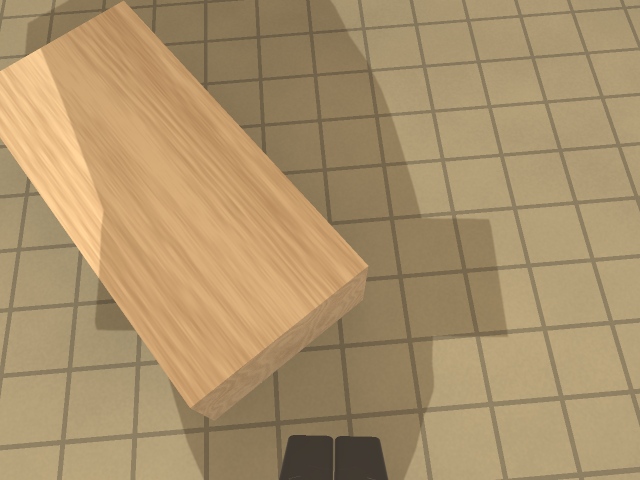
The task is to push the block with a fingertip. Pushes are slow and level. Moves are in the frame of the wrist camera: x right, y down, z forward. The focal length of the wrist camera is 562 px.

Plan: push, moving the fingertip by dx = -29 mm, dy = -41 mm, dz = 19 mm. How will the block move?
It slides along with almost no turn.
